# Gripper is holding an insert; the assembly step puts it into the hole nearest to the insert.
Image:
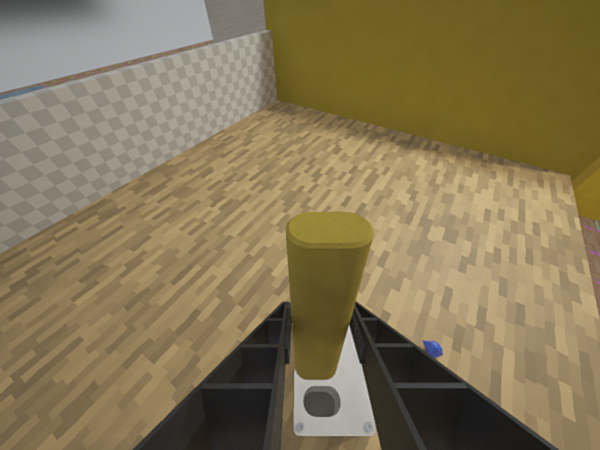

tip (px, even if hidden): (315, 365)
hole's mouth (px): (321, 400)
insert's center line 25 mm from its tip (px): (317, 351)
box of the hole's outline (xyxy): [303, 385, 340, 417]
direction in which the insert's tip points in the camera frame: [0.01, 0.76, 0.66]

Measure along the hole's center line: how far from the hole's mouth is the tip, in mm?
Can't tell exactly when looking along the axis: roughly 61 to 87 mm. A look from the side would help.
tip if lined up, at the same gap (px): (328, 391)
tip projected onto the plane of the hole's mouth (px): (312, 381)

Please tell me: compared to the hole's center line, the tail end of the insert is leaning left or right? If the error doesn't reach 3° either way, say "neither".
neither

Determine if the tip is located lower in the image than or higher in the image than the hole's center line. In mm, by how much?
14 mm higher

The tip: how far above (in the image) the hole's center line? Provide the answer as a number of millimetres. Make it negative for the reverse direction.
14

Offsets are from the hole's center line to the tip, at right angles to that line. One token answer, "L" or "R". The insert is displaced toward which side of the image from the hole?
L

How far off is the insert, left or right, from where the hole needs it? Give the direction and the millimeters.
8 mm left

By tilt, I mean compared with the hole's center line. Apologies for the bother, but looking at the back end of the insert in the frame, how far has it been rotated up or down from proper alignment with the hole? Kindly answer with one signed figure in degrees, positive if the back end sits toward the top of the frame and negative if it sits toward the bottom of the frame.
+8°
